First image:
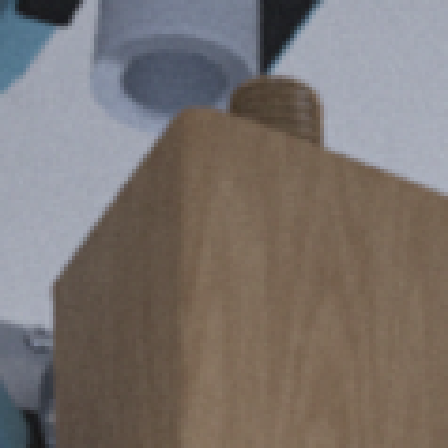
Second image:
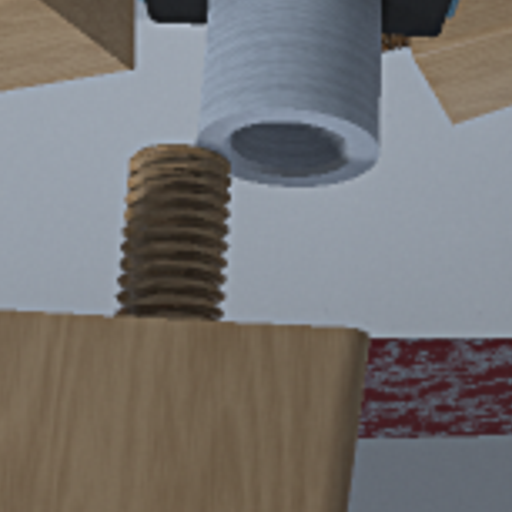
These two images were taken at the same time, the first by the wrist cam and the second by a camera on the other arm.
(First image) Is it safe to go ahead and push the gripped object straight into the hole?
No. Tilt the gripped object's rear end 2° away from the viewer, pivoting on its tip. Move the gripped object 10.3 mm to the left and 1.5 mm toward the viewer. Then guide it straight in.
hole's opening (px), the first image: (173, 87)
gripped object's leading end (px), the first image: (275, 104)
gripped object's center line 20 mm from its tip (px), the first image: (272, 260)
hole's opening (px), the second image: (287, 150)
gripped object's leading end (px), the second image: (180, 162)
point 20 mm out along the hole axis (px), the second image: (274, 363)
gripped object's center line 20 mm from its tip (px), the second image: (165, 371)
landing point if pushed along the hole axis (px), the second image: (181, 158)
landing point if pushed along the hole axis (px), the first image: (275, 100)

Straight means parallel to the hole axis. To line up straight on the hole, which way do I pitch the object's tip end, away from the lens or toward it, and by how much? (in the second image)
Away from the lens, 2°

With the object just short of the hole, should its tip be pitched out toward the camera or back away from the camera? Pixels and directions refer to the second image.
Back away from the camera

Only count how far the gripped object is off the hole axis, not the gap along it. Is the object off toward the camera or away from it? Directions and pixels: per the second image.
away

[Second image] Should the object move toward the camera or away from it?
toward
